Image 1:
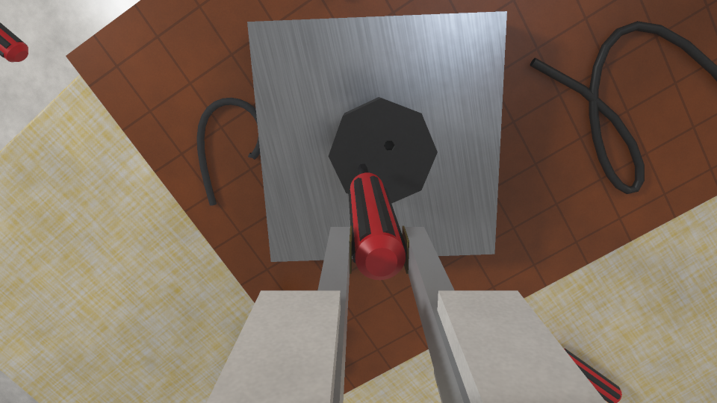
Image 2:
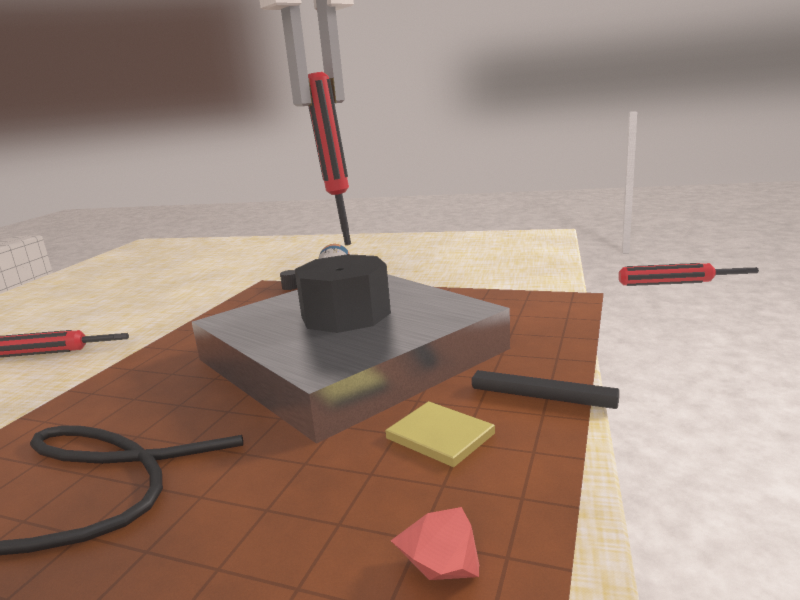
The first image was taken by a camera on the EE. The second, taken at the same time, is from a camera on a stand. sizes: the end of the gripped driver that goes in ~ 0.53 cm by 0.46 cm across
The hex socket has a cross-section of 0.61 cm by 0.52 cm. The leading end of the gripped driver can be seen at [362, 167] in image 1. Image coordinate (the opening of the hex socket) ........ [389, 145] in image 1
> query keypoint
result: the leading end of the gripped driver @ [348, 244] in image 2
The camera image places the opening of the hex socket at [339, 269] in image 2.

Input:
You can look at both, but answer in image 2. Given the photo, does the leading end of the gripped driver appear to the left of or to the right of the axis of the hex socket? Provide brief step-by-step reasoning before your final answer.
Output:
Tip at [348, 244], hex socket at [339, 269]
Gap along the axis ≈ 11.9 mm
Pushed straight in, it lands at [349, 261]
Its miss has a component of 11.3 px right
Scale that way ≈ 1.46 px/mm
Offset = 11.3 / 1.46 = 7.7 mm
=> right
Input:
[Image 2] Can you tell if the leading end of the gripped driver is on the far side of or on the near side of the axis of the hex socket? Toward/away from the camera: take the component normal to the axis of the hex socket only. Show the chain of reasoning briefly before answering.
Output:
Tip at [348, 244], hex socket at [339, 269]
Gap along the axis ≈ 11.9 mm
Pushed straight in, it lands at [349, 261]
Its miss has a component of 6.8 px to the far side
Scale that way ≈ 0.39 px/mm
Offset = 6.8 / 0.39 = 17.4 mm
=> far side
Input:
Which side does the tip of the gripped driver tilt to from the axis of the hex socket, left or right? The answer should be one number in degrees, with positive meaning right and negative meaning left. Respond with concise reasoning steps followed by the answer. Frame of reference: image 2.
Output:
Tip at [348, 244]
50 mm back along its center line: [334, 172]
If it were straight, that would be at [340, 171]
The difference has a component of 5.8 px left
At about 1.5 px/mm, that's 5.8 / 1.5 = 3.9 mm
Its back end leans asin(3.9 / 50) = 4° that way, so its tip points right
=> 4
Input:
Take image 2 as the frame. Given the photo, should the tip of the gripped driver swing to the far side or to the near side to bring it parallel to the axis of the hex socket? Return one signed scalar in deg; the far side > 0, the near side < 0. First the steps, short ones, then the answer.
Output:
If it were straight, the gripped driver would be seen about 76° from end-on
It's seen about 79° from end-on
Its back end leans 79 - 76 = 3° to the far side, so its tip points to the near side
=> 3
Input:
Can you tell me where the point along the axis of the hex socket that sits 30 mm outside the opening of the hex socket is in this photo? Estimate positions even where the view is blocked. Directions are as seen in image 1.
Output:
[393, 153]
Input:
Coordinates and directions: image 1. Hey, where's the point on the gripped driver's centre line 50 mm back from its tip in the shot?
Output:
[368, 196]
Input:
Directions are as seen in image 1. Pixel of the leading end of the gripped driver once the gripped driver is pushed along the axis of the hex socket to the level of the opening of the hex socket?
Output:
[362, 164]
